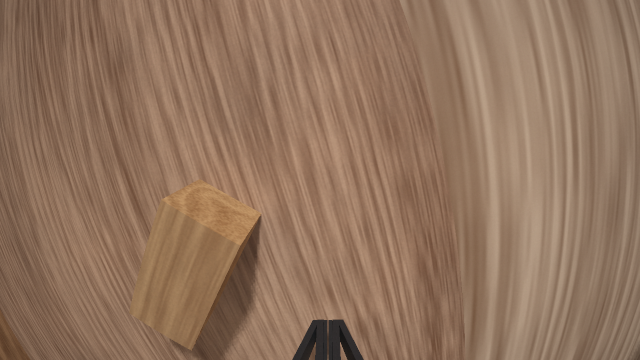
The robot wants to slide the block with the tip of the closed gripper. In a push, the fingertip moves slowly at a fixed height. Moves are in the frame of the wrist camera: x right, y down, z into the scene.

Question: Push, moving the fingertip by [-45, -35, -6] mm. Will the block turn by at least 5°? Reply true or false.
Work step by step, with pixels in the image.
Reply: The push goes from [328, 326] to [172, 215].
In the image, it goes mostly left.
The center of mass is at [192, 265]. Projected to the push's height, it's at [196, 260].
The push's line passes above the center of mass.
Pushing left, above the center of mass, turns it counterclockwise.
Answer: true
